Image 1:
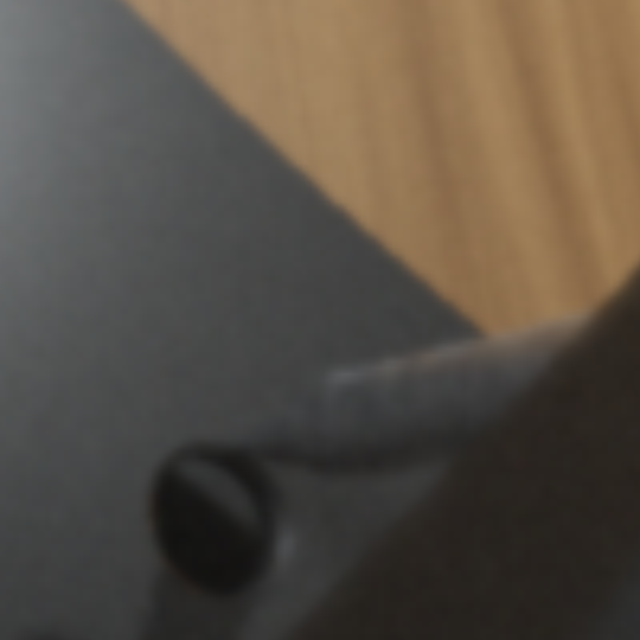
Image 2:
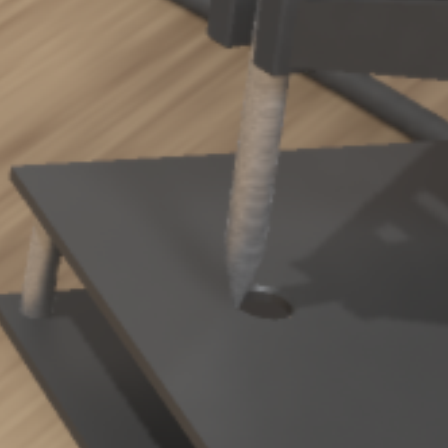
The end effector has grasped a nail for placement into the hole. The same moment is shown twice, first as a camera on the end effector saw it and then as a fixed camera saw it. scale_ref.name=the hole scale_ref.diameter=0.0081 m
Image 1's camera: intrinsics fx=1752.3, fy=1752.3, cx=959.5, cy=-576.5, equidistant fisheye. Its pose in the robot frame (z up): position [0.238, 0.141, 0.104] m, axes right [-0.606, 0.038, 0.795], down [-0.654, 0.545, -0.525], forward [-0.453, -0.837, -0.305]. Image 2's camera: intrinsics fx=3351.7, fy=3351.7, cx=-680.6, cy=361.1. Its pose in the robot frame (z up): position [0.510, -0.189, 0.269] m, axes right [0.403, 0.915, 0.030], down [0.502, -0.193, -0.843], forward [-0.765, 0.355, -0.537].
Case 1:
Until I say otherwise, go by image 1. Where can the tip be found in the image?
(244, 446)

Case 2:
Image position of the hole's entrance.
(222, 523)

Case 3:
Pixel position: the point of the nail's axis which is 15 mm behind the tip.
(432, 409)

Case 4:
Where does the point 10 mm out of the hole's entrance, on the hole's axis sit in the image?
(329, 497)

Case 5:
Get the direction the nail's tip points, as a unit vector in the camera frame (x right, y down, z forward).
[-0.85, 0.46, 0.27]

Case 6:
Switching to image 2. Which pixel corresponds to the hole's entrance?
(265, 302)

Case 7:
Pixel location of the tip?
(236, 306)

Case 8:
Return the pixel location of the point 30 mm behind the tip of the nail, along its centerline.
(263, 113)

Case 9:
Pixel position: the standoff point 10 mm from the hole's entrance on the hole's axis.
(277, 242)

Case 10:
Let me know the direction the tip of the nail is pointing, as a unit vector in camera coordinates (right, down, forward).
[0.00, 0.89, 0.46]

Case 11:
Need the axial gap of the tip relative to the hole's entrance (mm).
0.2 mm

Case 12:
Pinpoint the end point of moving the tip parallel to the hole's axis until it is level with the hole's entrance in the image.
(236, 307)

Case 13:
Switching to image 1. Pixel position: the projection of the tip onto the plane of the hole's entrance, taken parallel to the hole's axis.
(242, 447)

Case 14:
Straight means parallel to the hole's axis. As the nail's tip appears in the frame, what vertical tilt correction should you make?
Tip tilted down

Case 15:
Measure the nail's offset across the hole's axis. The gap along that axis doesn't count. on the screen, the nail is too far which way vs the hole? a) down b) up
b

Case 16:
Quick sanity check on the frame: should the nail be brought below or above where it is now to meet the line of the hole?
Below

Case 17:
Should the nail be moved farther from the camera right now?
No

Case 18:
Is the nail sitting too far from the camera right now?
Yes

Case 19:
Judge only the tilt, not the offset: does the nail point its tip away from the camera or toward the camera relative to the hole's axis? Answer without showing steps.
Toward

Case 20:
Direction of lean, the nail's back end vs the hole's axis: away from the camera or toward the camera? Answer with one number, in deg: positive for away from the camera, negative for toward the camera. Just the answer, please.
4

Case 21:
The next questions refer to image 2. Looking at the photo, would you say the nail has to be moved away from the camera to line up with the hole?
Yes

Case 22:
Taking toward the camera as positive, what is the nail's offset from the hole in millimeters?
3.1 mm
